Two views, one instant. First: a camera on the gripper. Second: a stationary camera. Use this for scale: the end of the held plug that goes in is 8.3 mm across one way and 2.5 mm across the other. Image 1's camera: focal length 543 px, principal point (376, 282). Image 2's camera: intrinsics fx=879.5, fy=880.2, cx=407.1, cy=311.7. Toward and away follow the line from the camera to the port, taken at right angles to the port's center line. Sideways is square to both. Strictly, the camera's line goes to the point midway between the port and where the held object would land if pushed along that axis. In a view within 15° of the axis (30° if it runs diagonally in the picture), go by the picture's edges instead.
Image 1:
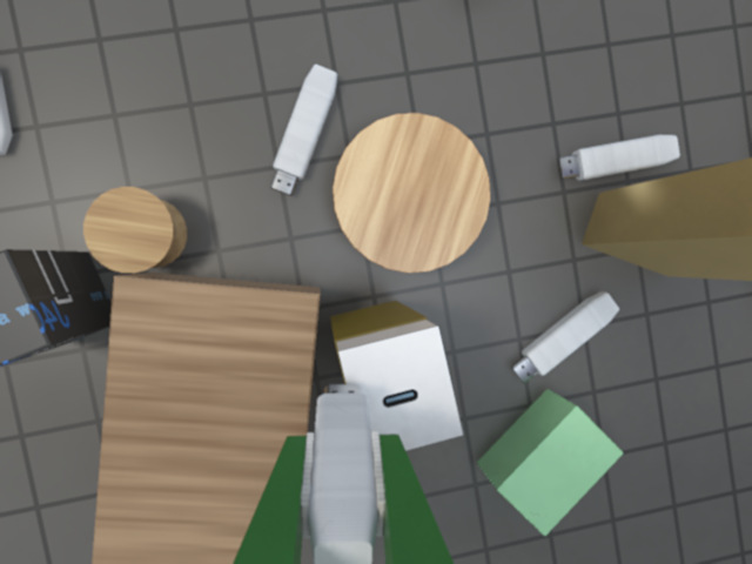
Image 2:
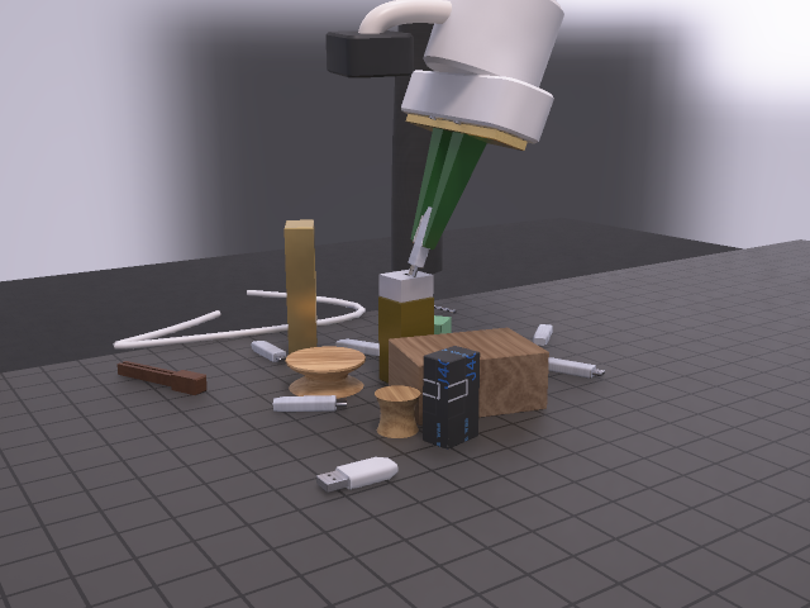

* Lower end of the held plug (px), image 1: (343, 388)
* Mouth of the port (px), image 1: (400, 398)
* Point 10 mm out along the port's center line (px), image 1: (407, 410)
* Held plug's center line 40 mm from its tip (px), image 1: (343, 527)
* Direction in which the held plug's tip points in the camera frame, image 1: [-0.06, -0.38, 0.92]
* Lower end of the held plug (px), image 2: (411, 275)
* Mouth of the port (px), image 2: (407, 274)
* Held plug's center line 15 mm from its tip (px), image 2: (419, 253)
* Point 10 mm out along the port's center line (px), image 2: (407, 259)
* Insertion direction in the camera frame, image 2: [0.00, 0.97, 0.25]
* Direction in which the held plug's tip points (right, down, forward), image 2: [-0.32, 0.94, 0.14]
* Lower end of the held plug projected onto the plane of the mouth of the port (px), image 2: (411, 279)
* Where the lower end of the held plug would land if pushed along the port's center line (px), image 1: (342, 386)
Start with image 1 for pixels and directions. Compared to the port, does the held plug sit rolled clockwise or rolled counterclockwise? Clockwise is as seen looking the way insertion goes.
Clockwise
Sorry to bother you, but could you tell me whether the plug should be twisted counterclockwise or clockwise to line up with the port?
Counterclockwise
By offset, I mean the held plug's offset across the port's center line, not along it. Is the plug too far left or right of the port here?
left
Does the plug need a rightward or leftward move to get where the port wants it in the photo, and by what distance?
Rightward, 11.6 mm
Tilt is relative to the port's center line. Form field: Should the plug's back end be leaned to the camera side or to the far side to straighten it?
The back end should be leaned 18° to the camera side.
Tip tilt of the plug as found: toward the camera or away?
As found, the tip is tilted 18° toward the camera.
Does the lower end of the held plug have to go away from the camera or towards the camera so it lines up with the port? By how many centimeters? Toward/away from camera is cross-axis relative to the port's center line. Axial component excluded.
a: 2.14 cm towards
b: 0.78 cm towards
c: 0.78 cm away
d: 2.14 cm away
c
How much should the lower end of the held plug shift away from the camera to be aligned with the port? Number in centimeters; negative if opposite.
+0.78
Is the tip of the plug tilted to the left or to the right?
The tip is tilted to the right.
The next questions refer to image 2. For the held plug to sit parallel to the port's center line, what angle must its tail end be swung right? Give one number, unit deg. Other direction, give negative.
-19
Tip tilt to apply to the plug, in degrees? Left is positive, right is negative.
-19°
